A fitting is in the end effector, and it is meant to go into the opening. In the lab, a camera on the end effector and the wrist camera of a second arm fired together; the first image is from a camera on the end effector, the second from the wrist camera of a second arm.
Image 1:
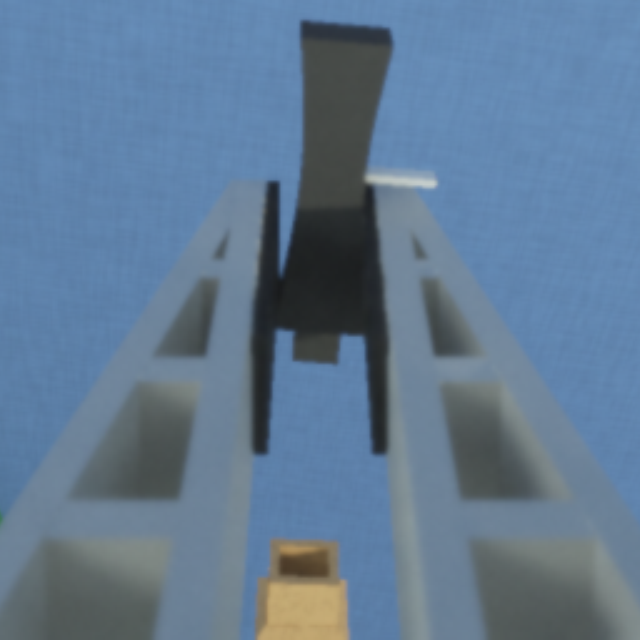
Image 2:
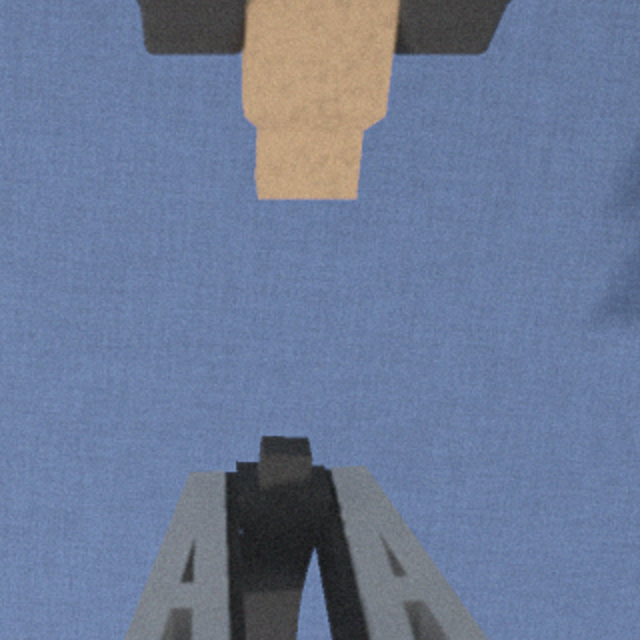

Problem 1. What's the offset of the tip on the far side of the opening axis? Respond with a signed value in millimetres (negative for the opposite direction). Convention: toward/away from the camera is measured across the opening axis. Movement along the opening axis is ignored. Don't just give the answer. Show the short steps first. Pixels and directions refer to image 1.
Image 1: tip at (314, 353), opening at (304, 561)
Image 2: tip at (286, 445), opening at (303, 188)
Let g be the gap along the axis, d the offset away from image 1's camera, and s the offset to the right in image 1
s ≈ 0.0 mm
In image 1 it looks 22.0 mm out along the axis: 0.74 g + 0.67 d = 22.0
In image 2 it looks 28.5 mm out along the axis: 0.97 g - 0.25 d + 0.04 s = 28.5
Solving: g = 29.5 mm, d = 0.3 mm
Final answer: 0.3

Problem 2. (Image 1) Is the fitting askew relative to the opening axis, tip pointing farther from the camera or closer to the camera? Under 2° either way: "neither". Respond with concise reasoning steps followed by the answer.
Tip at (314, 353)
30 mm back along its center line: (337, 125)
If it were straight, that would be at (326, 126)
The difference has a component of 1.6 px farther from the camera
At about 3.36 px/mm, that's 1.6 / 3.36 = 0.5 mm
Its tail end leans asin(0.5 / 30) = 1° that way, so its tip points closer to the camera
Final answer: neither

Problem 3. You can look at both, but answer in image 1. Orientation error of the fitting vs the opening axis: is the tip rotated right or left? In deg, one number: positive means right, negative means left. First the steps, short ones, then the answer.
Tip at (314, 353)
30 mm back along its center line: (337, 125)
If it were straight, that would be at (326, 126)
The difference has a component of 10.5 px right
At about 8.37 px/mm, that's 10.5 / 8.37 = 1.3 mm
Its tail end leans asin(1.3 / 30) = 2° that way, so its tip points left
Final answer: -2
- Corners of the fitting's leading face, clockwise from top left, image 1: (292, 342), (337, 345), (337, 365), (291, 361)
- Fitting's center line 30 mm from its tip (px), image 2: (264, 628)
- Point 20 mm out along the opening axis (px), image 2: (291, 374)
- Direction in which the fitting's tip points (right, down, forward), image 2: [0.04, -0.85, -0.53]
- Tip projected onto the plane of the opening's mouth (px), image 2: (303, 187)
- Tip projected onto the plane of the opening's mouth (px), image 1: (304, 559)
